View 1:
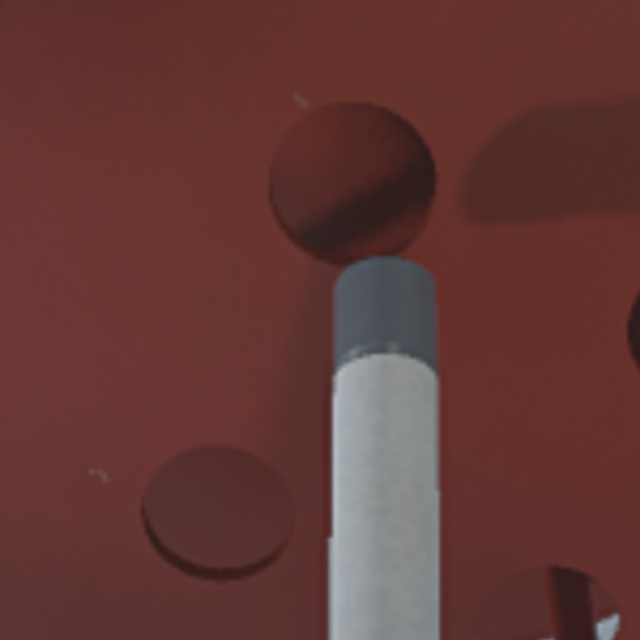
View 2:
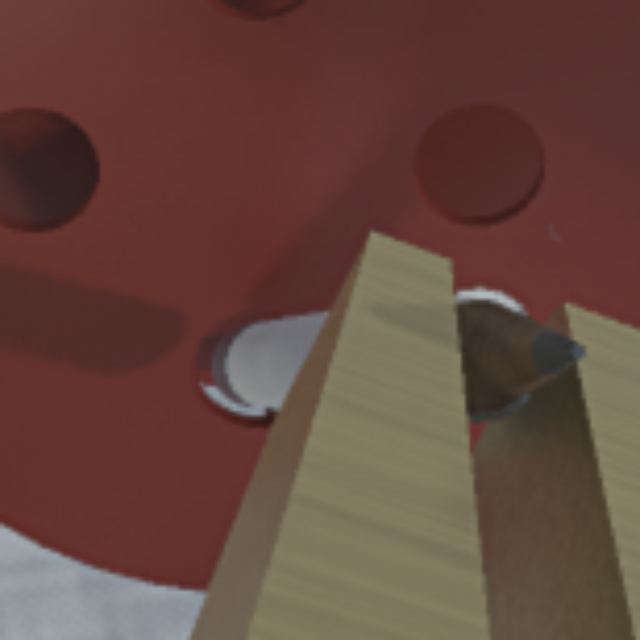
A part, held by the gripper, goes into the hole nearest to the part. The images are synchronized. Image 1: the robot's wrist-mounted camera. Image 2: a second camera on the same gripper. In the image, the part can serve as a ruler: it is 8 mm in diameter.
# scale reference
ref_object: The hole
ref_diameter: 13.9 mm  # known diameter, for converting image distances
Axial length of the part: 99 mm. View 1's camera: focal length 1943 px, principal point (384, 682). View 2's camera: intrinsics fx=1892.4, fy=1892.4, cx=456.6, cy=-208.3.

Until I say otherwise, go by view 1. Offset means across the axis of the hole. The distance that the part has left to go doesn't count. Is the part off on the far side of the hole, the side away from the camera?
Yes

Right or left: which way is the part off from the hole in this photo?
It's off to the right.

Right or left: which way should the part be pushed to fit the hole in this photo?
It should be pushed to the left.

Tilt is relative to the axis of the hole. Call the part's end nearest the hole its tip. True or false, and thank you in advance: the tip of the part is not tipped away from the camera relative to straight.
True
